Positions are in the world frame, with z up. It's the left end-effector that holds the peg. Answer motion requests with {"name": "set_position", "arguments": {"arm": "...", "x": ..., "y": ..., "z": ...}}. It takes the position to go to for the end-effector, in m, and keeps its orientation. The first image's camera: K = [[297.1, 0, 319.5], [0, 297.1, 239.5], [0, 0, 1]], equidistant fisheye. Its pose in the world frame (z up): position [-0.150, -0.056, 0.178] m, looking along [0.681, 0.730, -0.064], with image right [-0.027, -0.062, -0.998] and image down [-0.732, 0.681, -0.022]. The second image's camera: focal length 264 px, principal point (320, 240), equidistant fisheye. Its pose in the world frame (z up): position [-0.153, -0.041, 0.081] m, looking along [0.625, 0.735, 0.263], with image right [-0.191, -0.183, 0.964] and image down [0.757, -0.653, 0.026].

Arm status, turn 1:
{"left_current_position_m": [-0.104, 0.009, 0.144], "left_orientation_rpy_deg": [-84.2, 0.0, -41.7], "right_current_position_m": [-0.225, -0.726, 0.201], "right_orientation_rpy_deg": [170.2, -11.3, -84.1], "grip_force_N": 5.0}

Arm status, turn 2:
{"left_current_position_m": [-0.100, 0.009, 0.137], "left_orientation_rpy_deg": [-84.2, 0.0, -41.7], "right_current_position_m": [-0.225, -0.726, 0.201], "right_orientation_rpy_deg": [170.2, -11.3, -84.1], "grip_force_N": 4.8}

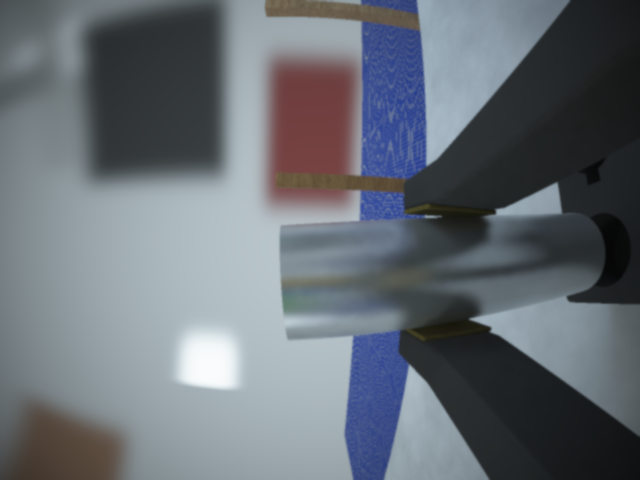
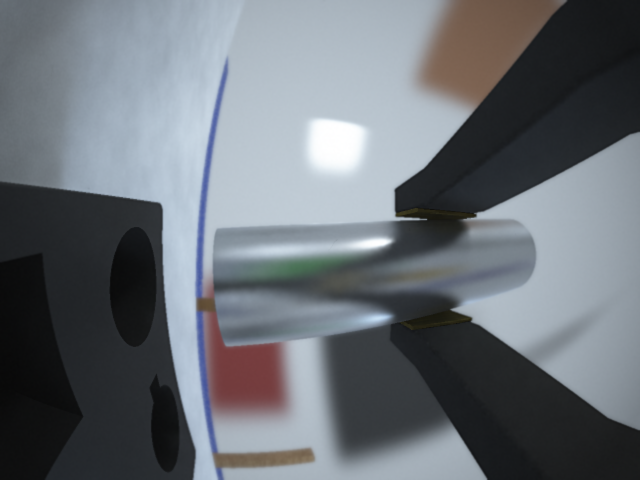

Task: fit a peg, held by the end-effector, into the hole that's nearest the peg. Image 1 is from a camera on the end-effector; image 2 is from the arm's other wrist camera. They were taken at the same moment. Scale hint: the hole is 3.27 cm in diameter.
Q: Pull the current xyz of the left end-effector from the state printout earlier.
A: [-0.100, 0.009, 0.137]
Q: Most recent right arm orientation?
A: [170.2, -11.3, -84.1]
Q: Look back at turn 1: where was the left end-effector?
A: [-0.104, 0.009, 0.144]
